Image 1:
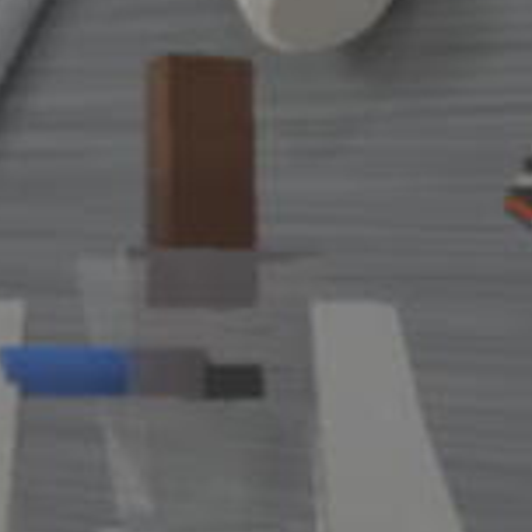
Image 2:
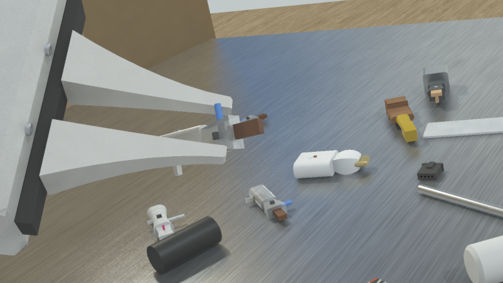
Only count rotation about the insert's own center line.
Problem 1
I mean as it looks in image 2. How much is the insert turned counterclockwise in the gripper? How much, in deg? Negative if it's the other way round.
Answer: 25.2
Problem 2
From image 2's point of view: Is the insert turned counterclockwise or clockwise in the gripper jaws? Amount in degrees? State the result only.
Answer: 25.2 degrees counterclockwise
